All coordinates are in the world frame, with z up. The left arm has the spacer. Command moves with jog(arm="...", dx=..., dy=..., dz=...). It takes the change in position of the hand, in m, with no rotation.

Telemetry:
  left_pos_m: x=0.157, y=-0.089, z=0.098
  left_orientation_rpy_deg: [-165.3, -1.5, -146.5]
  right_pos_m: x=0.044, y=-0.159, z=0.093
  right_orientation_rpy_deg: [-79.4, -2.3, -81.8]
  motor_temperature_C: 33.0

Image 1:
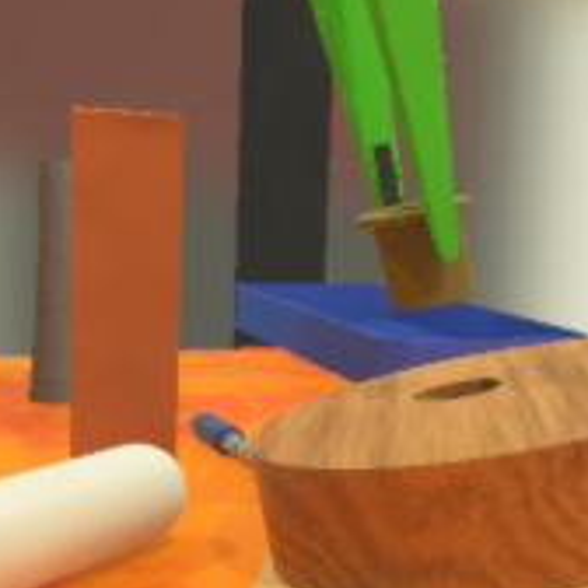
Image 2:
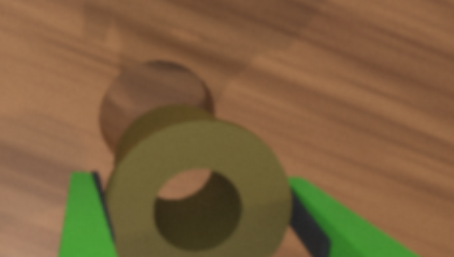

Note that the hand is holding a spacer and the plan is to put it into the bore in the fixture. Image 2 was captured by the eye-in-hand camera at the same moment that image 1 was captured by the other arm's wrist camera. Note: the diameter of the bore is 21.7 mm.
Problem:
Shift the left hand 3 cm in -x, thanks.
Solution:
jog(arm="left", dx=-0.030, dy=0.000, dz=0.000)
